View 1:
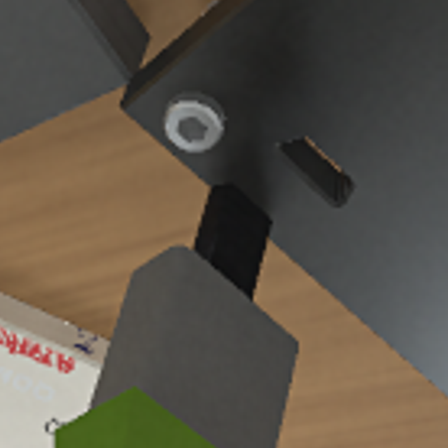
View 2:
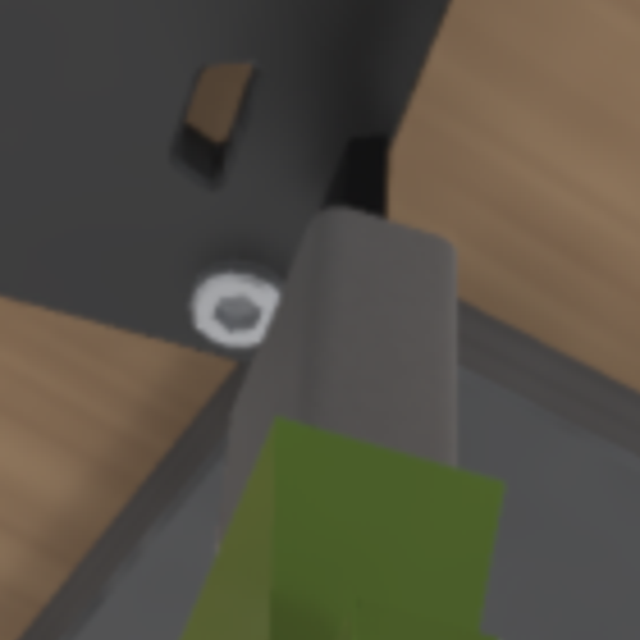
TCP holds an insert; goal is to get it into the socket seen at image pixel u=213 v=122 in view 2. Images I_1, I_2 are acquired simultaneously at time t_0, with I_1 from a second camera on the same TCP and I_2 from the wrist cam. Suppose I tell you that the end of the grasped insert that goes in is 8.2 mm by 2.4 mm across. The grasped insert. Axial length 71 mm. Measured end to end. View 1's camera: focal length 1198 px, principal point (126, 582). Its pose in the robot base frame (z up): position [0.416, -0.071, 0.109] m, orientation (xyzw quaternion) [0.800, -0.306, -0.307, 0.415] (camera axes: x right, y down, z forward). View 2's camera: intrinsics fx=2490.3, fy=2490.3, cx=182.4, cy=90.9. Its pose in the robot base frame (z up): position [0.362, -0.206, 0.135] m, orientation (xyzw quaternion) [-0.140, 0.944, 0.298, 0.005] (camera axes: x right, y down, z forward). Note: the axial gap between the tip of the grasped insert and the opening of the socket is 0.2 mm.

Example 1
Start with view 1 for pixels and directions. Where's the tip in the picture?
(245, 206)
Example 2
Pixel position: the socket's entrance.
(317, 170)
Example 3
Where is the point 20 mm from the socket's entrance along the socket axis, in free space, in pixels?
(281, 323)
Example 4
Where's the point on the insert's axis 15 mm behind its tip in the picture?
(215, 314)
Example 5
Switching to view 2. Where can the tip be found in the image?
(351, 181)
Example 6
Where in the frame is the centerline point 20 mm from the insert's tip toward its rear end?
(337, 405)
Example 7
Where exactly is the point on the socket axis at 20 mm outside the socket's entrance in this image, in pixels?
(181, 341)
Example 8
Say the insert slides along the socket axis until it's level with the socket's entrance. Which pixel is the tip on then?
(351, 179)
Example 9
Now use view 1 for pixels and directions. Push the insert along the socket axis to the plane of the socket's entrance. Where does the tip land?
(245, 205)
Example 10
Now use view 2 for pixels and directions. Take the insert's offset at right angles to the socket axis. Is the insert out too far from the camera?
Yes
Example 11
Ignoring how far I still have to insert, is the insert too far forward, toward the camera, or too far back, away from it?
It's too far back.
